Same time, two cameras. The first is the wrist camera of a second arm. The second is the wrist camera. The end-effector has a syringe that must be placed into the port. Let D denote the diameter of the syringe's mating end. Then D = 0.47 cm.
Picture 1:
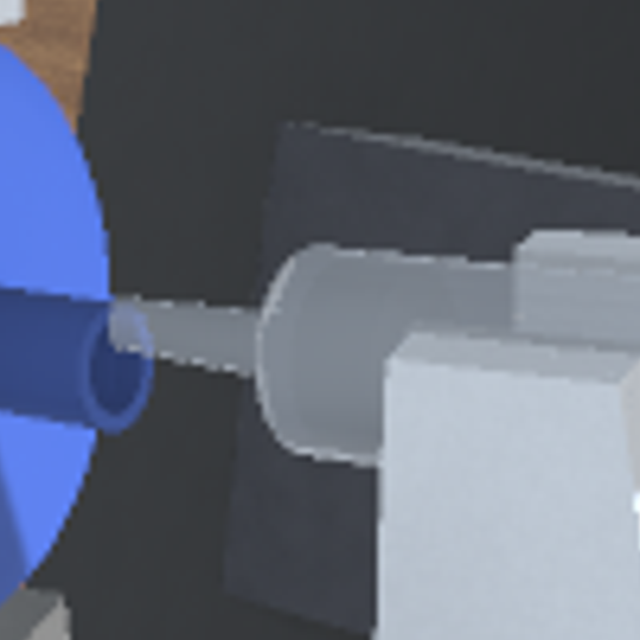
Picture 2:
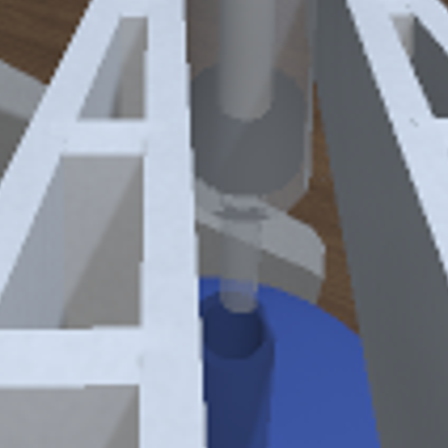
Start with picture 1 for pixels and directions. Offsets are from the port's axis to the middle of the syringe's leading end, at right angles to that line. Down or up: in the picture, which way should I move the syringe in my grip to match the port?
down
